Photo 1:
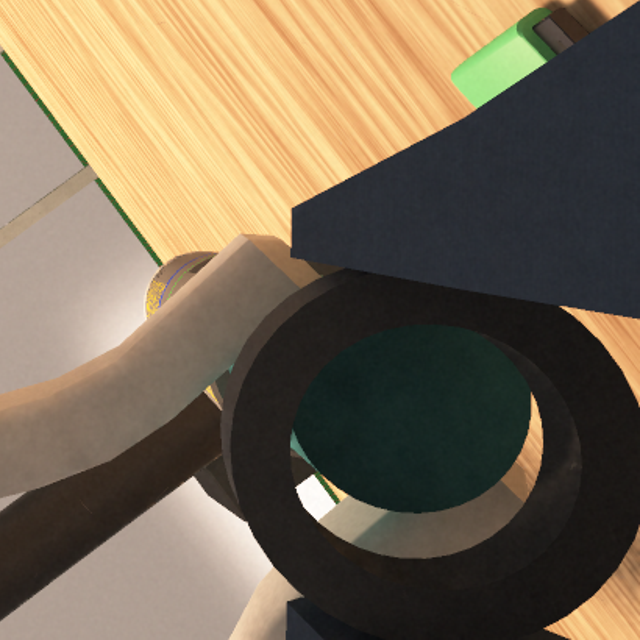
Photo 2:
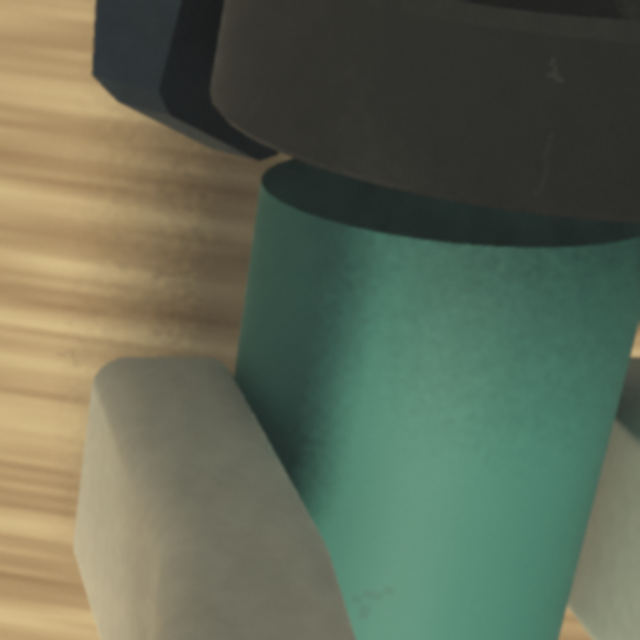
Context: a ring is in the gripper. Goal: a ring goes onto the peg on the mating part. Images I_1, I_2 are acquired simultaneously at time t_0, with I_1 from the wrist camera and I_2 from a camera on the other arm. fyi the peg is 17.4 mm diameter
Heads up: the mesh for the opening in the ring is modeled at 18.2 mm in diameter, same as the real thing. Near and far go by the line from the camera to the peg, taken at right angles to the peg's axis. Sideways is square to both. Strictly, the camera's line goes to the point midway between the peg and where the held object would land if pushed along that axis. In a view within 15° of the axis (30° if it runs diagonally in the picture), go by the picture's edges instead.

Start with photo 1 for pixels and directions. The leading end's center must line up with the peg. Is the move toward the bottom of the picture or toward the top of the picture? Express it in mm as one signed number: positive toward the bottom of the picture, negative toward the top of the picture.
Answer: -2.5
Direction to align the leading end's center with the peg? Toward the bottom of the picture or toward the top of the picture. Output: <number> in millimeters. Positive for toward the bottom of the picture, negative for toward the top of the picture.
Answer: -2.5
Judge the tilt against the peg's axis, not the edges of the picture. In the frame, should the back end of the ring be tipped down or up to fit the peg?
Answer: up
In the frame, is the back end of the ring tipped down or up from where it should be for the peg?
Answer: down
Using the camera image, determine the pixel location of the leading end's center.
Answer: (405, 435)
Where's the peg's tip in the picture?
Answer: (406, 398)
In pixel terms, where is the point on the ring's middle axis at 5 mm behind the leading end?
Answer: (425, 452)
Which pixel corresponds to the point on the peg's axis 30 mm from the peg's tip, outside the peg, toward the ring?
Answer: (582, 476)
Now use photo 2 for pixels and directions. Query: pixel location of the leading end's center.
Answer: (511, 126)
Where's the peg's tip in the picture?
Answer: (455, 192)
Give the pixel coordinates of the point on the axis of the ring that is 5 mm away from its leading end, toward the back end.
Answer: (542, 10)
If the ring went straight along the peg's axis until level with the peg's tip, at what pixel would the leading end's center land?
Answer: (495, 206)
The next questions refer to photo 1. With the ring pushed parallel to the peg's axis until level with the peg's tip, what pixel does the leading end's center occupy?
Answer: (392, 428)
